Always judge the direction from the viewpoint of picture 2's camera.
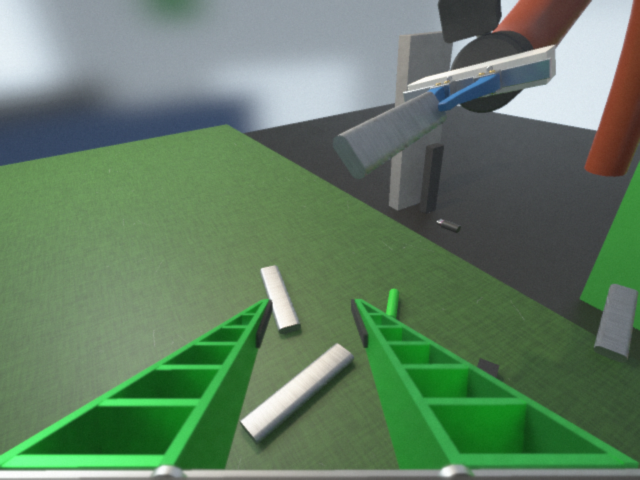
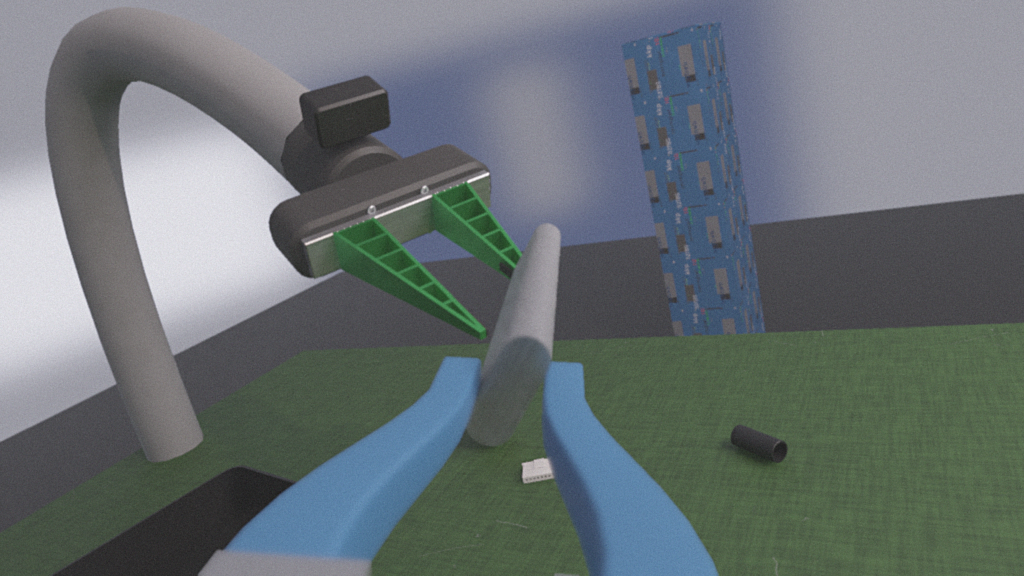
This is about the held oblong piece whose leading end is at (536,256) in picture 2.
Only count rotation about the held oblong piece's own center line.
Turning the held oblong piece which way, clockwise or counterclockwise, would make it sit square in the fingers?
Counterclockwise

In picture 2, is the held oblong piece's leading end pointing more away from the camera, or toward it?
Away

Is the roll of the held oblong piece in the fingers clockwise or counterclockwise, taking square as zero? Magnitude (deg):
Clockwise, 25°
